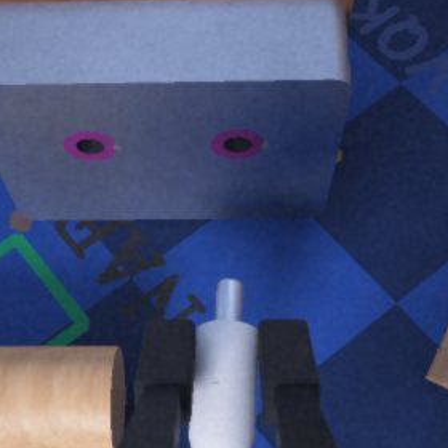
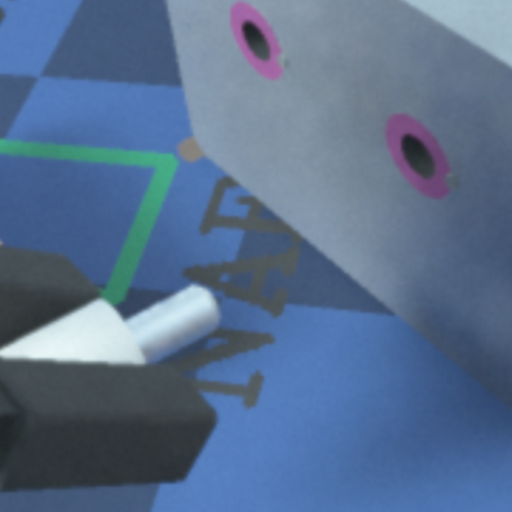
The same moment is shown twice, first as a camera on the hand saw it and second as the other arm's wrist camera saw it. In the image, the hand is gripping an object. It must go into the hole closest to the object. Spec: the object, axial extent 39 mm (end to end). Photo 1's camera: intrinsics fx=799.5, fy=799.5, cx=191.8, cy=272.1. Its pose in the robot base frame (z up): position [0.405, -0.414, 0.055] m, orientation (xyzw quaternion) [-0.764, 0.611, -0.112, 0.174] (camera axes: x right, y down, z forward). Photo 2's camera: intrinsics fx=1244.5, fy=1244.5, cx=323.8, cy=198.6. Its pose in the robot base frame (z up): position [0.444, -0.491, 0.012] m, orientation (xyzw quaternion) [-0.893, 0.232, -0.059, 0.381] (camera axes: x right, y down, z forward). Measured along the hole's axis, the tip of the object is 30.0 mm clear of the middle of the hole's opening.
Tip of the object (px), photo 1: [230, 282]
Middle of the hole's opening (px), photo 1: [237, 144]
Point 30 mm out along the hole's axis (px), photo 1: [239, 274]
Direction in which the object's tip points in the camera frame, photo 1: [0.07, -0.89, 0.46]
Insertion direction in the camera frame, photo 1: [0.01, -0.92, 0.40]
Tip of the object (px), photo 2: [210, 304]
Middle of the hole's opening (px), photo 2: [418, 156]
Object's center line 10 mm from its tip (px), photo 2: [132, 346]
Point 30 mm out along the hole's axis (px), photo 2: [214, 289]
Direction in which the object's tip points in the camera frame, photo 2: [0.80, -0.42, 0.42]
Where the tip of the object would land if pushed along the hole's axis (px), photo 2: [409, 173]
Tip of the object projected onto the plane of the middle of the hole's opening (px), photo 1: [229, 154]
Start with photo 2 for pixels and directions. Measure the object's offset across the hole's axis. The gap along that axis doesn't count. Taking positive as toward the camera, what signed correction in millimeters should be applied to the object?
+4.2 mm
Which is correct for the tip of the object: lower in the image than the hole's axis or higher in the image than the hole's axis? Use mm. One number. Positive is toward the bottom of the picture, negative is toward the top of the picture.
1.1
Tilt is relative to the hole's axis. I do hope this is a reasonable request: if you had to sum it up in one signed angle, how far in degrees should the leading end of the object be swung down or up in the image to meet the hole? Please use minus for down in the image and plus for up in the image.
+5°
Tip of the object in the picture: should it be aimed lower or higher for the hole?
higher
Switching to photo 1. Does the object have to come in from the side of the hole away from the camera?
Yes
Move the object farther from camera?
No
